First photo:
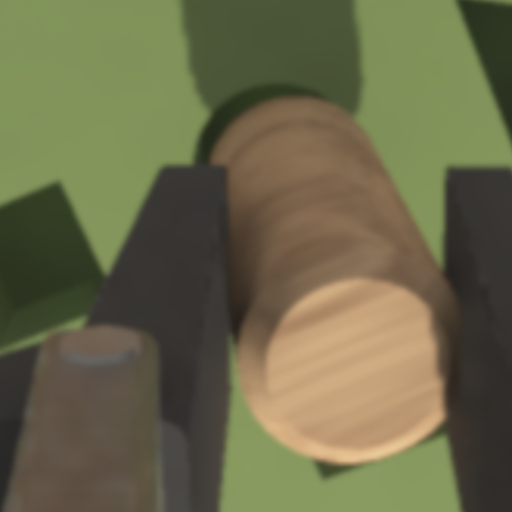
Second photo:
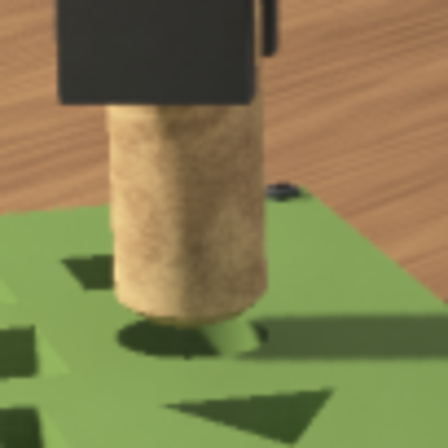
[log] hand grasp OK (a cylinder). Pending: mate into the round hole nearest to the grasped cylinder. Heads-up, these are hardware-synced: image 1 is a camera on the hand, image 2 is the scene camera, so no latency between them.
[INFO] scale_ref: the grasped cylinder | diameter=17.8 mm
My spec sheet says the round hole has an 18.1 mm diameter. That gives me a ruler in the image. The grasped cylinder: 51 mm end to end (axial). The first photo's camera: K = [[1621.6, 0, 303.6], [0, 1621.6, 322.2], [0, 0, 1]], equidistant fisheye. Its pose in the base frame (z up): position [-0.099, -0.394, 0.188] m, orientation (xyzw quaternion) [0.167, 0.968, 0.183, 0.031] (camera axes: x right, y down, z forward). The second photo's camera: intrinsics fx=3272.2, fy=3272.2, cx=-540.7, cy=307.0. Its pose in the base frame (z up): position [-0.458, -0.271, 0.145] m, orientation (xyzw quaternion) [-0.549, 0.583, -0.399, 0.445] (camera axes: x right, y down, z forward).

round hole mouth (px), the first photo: [277, 166]
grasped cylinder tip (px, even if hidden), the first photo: [292, 175]
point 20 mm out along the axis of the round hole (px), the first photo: [274, 223]
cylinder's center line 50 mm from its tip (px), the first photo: [356, 362]
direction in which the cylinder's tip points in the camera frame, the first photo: [-0.10, -0.36, 0.93]
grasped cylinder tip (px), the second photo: [191, 303]
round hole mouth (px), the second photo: [191, 335]
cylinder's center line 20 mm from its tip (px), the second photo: [186, 147]
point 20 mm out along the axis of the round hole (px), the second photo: [189, 175]
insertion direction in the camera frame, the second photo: [0.08, 0.96, 0.28]
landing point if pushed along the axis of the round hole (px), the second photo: [192, 340]
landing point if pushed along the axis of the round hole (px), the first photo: [292, 163]

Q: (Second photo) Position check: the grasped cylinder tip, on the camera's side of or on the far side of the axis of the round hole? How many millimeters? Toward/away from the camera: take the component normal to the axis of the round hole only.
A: camera's side, 2 mm

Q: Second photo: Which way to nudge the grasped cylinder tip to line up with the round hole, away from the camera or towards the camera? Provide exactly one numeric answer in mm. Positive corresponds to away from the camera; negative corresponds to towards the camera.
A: 2

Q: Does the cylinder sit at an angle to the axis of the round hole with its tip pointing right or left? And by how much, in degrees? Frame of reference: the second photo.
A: right, 1°

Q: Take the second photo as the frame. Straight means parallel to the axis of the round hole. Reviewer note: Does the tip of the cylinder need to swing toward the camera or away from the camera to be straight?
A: The tip needs to swing 6° toward the camera.

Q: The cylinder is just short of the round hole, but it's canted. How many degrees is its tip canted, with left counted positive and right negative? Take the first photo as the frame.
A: +6°

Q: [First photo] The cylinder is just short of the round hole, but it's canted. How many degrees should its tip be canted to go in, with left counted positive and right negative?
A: -6°
